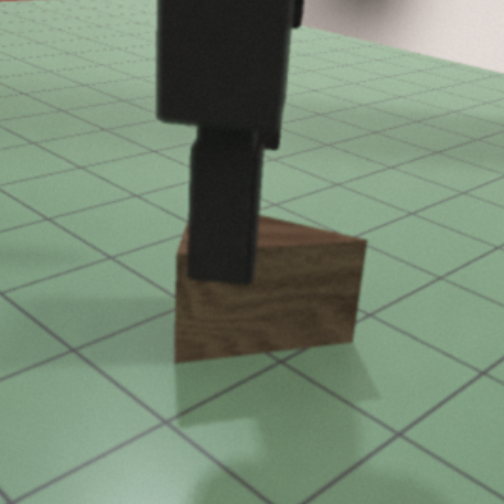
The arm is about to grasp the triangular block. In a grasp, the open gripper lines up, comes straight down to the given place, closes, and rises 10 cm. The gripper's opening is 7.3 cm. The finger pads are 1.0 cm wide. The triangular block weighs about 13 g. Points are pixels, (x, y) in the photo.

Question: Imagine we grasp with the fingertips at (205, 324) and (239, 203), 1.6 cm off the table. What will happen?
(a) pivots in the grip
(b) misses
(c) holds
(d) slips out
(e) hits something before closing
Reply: c
